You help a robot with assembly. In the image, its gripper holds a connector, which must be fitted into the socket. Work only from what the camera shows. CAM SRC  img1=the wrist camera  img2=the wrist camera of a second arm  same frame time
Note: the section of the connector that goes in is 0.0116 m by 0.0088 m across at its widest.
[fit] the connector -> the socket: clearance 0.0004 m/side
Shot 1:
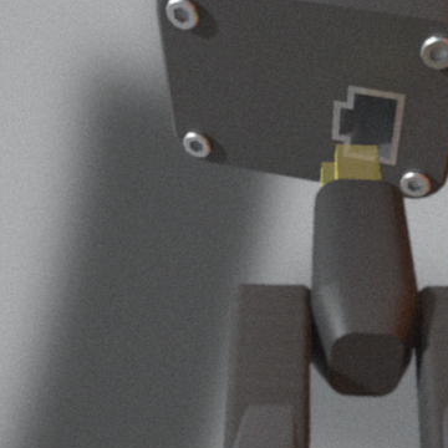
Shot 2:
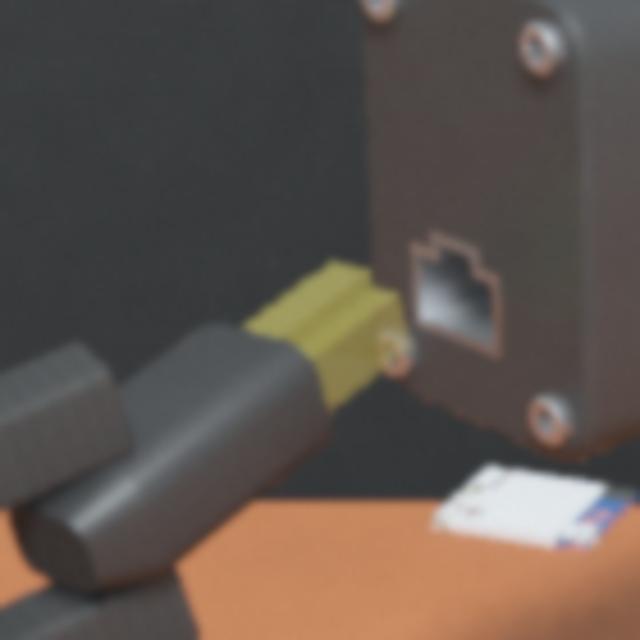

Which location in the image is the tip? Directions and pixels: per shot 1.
[353, 176]
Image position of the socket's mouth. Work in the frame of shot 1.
[372, 126]
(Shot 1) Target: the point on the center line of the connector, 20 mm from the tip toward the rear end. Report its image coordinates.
[358, 243]
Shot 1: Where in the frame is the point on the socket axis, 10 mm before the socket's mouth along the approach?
[361, 163]
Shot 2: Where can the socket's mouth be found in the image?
[456, 300]
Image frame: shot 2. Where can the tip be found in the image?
[363, 309]
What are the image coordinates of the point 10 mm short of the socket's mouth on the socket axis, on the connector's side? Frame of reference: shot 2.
[382, 324]
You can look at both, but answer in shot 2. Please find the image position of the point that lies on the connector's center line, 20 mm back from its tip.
[236, 407]
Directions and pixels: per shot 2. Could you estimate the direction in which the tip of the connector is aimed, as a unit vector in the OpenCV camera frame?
[0.47, -0.49, 0.73]
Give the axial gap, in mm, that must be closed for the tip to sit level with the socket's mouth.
10.3 mm
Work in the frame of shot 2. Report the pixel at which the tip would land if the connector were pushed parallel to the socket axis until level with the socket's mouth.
[439, 285]
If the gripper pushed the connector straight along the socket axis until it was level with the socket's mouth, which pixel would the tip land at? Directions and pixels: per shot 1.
[366, 139]
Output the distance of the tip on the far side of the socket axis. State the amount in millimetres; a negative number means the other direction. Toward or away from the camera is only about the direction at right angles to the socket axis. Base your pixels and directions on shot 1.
2.9
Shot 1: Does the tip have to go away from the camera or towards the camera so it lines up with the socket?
towards
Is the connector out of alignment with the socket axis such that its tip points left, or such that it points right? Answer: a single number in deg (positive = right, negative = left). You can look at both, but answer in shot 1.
-11
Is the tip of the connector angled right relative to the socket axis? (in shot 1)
no
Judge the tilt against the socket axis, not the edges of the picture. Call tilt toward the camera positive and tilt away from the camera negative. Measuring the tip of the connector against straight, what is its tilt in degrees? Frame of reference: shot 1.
-13°
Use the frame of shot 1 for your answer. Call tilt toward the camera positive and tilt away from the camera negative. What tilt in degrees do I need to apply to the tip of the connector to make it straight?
+13°
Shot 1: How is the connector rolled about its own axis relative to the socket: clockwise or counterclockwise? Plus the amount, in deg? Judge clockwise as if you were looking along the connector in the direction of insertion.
1° counterclockwise
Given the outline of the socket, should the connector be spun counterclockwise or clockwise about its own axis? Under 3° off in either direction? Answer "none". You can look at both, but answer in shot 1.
none
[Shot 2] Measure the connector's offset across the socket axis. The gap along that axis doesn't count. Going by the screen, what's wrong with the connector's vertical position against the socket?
It's high
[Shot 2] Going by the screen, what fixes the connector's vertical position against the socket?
Bring it lower
